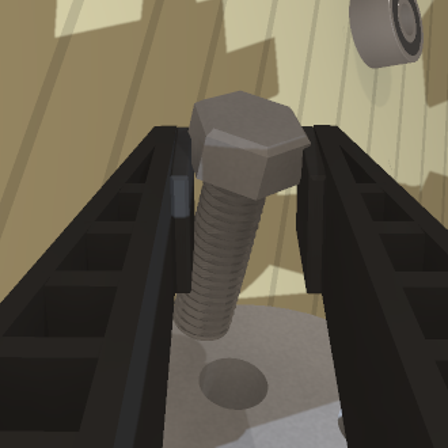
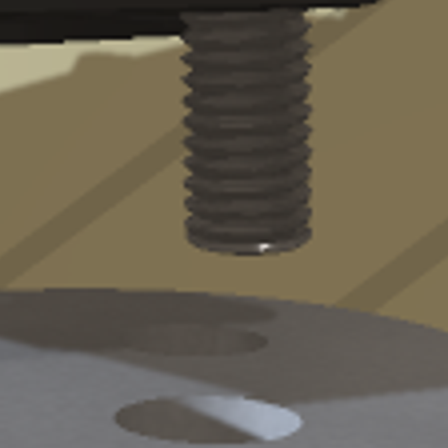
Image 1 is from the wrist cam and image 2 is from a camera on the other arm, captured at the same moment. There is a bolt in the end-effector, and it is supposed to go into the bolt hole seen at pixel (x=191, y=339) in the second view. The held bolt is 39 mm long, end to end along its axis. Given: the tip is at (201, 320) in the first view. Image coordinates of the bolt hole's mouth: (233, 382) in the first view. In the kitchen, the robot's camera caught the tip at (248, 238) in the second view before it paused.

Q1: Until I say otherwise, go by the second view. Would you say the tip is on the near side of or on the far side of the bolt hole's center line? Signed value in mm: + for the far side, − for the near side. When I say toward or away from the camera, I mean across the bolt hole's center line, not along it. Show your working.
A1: The second view: tip at (248, 238), bolt hole at (191, 339)
The first view: tip at (201, 320), bolt hole at (233, 382)
Let g be the gap along the axis, d the offset away from the second view's camera, and s the offset to the right in the second view
s ≈ 4.1 mm
In the second view it looks 7.7 mm out along the axis: 0.98 g + 0.21 d = 7.7
In the first view it looks -6.5 mm across the axis (right is positive): -0.97 d + 0.25 s = -6.5
Solving: g = 6.2 mm, d = 7.8 mm
Final answer: 7.8

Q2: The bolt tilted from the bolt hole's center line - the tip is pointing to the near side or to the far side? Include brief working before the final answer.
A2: If it were straight, the bolt would be seen about 82° from end-on
It's seen about 74° from end-on
Its rear end leans 82 - 74 = 8° to the near side, so its tip points to the far side
Final answer: Far side

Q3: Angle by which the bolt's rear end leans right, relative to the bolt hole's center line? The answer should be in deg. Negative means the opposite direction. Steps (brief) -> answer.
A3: Tip at (248, 238)
10 mm back along its center line: (246, 110)
If it were straight, that would be at (249, 107)
The difference has a component of 3.1 px left
At about 13.29 px/mm, that's 3.1 / 13.29 = 0.2 mm
Its rear end leans asin(0.2 / 10) = 1° that way, so its tip points right
Final answer: -1
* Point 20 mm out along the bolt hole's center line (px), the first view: (246, 278)
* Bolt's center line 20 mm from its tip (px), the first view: (226, 222)
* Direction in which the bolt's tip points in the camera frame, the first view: [-0.19, 0.89, 0.41]
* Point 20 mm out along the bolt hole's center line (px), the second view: (194, 63)
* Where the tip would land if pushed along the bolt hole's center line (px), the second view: (247, 320)
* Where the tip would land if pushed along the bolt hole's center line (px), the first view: (197, 350)

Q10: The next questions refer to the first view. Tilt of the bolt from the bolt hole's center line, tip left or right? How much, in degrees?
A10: 7 degrees left

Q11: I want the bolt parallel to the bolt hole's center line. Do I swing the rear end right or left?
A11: Left
